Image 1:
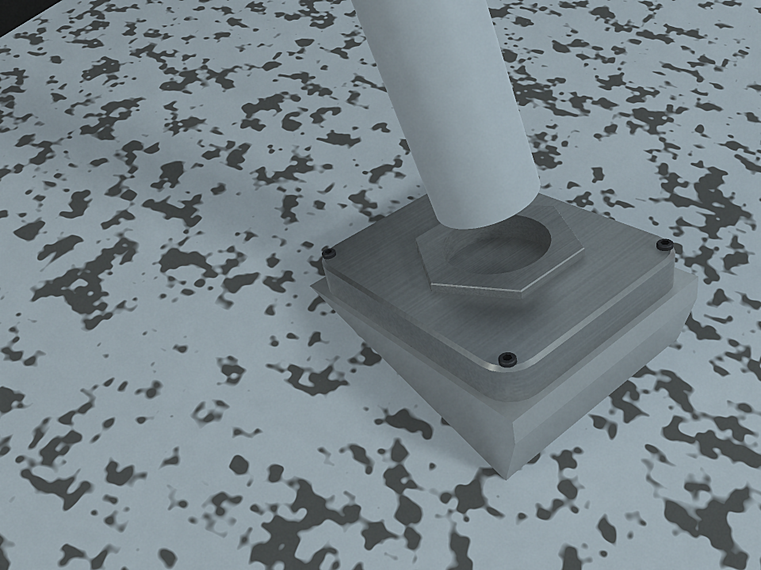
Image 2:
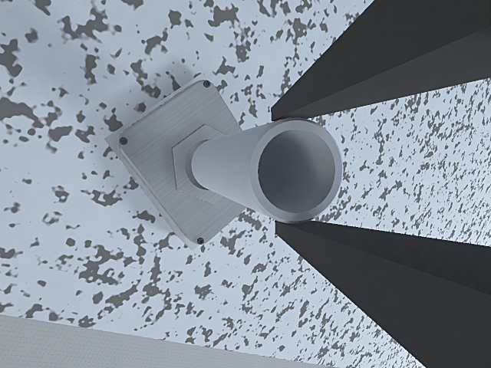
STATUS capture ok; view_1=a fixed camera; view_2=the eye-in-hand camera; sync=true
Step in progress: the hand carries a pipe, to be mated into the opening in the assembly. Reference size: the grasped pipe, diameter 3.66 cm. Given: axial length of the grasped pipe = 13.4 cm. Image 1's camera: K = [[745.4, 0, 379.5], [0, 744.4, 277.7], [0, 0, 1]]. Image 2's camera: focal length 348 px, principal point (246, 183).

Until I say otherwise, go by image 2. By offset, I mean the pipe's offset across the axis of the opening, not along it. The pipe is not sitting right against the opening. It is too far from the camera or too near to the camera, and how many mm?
Too near to the camera, by 1.1 mm.

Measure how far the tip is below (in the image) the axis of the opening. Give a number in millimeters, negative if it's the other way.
-0.5

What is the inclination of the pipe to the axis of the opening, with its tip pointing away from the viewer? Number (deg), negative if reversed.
11

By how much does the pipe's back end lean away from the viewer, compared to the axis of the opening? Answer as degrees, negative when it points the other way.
-11

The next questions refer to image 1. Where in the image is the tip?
(487, 197)

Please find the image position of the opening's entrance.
(495, 242)

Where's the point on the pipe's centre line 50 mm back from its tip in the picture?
(439, 61)

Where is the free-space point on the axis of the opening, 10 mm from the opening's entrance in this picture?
(492, 218)

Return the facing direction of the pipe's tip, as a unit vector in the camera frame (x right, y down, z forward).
[0.36, 0.78, 0.51]

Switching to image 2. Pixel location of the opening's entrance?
(209, 164)

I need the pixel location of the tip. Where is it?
(217, 165)

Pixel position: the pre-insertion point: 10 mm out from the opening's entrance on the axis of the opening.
(214, 165)

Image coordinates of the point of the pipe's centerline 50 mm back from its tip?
(235, 166)

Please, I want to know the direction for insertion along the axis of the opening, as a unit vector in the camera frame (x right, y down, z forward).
[-0.46, -0.09, 0.88]

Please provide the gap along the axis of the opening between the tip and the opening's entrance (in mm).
18.1 mm

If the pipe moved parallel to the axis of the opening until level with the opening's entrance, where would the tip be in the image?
(208, 164)

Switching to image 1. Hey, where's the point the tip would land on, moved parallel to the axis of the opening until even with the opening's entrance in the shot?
(492, 242)
